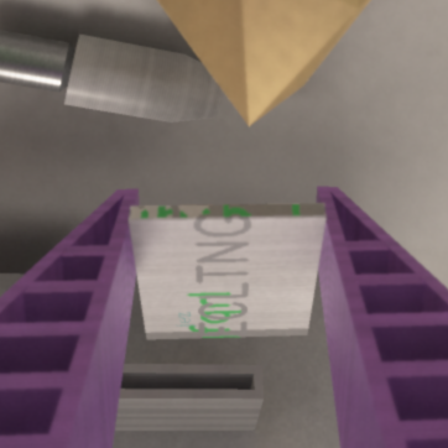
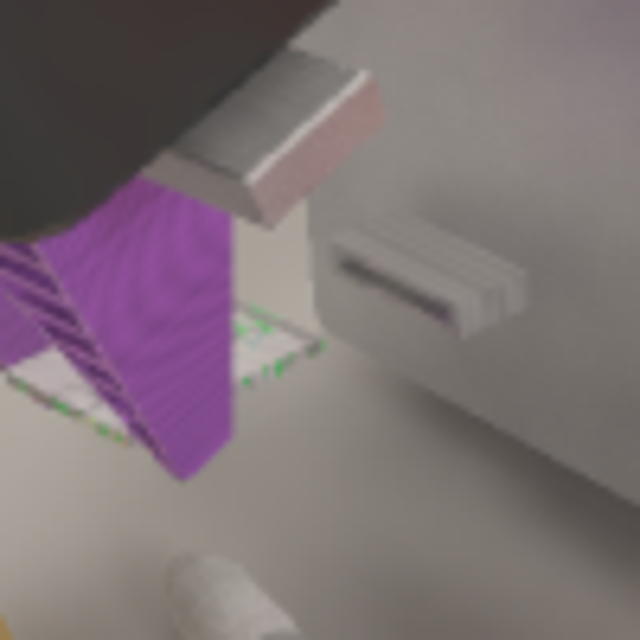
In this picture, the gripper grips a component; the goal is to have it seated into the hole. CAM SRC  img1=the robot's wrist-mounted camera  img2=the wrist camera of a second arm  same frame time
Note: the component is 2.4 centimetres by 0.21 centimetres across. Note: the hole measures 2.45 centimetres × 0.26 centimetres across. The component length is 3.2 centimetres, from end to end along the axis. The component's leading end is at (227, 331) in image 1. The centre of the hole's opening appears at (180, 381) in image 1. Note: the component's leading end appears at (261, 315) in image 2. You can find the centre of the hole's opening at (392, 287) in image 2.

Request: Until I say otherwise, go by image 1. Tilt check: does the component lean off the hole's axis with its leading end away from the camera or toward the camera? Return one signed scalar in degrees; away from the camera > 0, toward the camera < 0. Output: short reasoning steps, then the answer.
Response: If it were straight, the component would be seen about 27° from end-on
It's seen about 25° from end-on
Its back end leans 27 - 25 = 2° toward the camera, so its leading end points away from the camera
Answer: 2
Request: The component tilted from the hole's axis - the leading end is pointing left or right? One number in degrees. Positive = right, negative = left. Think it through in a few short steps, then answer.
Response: Leading end at (227, 331)
30 mm back along its center line: (228, 220)
If it were straight, that would be at (250, 214)
The difference has a component of 20.8 px left
At about 7.99 px/mm, that's 20.8 / 7.99 = 2.6 mm
Its back end leans asin(2.6 / 30) = 5° that way, so its leading end points right
Answer: 5
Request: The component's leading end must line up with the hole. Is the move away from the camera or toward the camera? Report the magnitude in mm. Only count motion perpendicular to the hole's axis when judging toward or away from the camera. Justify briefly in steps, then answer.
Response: Image 1: leading end at (227, 331), hole at (180, 381)
Image 2: leading end at (261, 315), hole at (392, 287)
Let g be the gap along the axis, d the offset away from image 1's camera, and s the offset to the right in image 1
s ≈ 6.1 mm
In image 1 it looks 7.2 mm out along the axis: 0.4 g + 0.92 d - 0.05 s = 7.2
In image 2 it looks 17.4 mm out along the axis: 0.83 g + 0.37 d + 0.41 s = 17.4
Solving: g = 17.8 mm, d = 0.4 mm
Answer: Toward, 0.4 mm
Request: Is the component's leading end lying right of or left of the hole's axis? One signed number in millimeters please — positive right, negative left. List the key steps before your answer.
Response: Leading end at (227, 331), hole at (180, 381)
Gap along the axis ≈ 17.6 mm
Pushed straight in, it lands at (217, 382)
Its miss has a component of 36.7 px right
Scale that way ≈ 6.04 px/mm
Offset = 36.7 / 6.04 = 6.1 mm
Answer: 6.1
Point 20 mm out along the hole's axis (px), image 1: (188, 321)
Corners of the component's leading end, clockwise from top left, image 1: (148, 326), (306, 322), (307, 335), (146, 340)
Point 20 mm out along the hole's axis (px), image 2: (275, 339)
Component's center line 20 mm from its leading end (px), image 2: (143, 372)
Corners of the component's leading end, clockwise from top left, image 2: (201, 281), (324, 337), (324, 351), (202, 295)
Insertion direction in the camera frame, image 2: [0.69, -0.35, 0.63]
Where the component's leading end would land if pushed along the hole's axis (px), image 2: (363, 271)
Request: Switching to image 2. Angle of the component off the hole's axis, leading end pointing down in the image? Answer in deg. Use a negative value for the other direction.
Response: -2
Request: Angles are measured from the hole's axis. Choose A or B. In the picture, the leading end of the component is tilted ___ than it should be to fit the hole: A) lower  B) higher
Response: B
